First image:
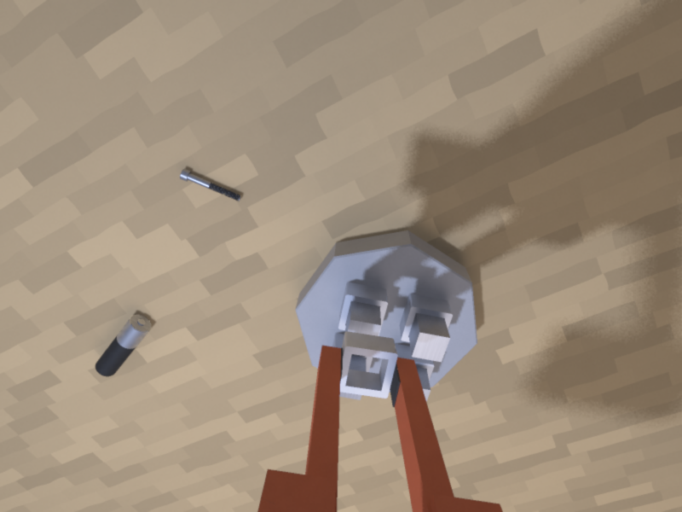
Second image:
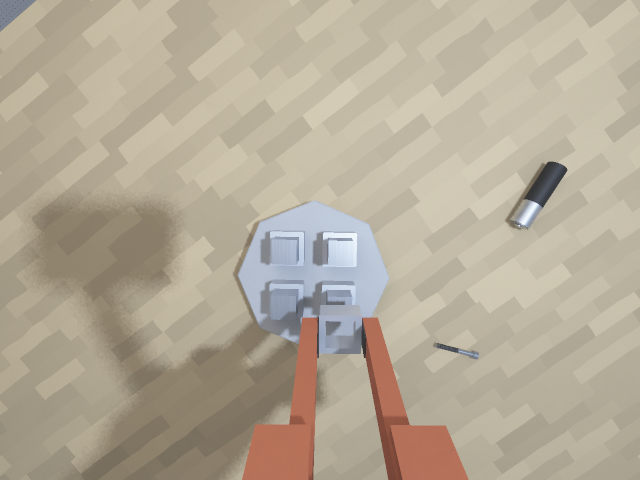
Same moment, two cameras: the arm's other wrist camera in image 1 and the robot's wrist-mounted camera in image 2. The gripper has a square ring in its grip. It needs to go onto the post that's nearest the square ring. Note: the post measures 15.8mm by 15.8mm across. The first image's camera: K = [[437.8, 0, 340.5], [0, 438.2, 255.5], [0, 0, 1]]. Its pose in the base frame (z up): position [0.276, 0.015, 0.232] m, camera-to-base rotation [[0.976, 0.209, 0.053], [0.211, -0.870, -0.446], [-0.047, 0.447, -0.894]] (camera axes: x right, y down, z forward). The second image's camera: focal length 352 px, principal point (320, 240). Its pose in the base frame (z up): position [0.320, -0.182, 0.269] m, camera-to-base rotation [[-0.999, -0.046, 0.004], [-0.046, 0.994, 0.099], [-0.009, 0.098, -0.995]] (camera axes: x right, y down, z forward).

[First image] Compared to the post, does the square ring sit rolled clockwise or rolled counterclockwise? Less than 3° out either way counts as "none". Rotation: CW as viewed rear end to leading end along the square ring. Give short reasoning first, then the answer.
Across its leading end, its midline runs from (340, 352) to (389, 359)
Matched to the post, that would run from (340, 352) to (389, 360)
So it's rolled about 1° counterclockwise
Answer: none
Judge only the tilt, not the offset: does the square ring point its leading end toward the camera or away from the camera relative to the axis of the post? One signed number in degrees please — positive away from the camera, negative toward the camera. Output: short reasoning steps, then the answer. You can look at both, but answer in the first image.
If it were straight, the square ring would be seen about 39° from end-on
It's seen about 31° from end-on
Its rear end leans 39 - 31 = 8° toward the camera, so its leading end points away from the camera
Answer: +8
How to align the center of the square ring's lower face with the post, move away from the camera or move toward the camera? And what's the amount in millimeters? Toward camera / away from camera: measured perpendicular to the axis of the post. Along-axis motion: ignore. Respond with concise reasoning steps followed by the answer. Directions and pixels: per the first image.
The first image: leading end at (365, 356), post at (362, 335)
The second image: leading end at (339, 323), post at (339, 308)
Let g be the gap along the axis, d the offset away from the first image's camera, and s the offset to the right in the first image
s ≈ 1.3 mm
In the first image it looks 9.7 mm out along the axis: 0.6 g + 0.8 d = 9.7
In the second image it looks 7.9 mm out along the axis: 0.29 g - 0.96 d + 0.03 s = 7.9
Solving: g = 19.3 mm, d = -2.4 mm
Answer: 2.4 mm away
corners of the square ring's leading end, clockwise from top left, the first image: (345, 330), (394, 338), (384, 380), (336, 373)
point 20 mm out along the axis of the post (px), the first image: (362, 361)
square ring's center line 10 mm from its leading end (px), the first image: (366, 368)
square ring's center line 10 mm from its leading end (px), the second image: (340, 331)
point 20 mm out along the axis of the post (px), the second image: (341, 319)
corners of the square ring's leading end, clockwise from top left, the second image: (319, 304), (360, 304), (359, 341), (320, 340)
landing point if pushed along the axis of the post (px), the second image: (338, 312)
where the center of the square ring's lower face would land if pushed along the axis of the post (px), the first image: (365, 331)
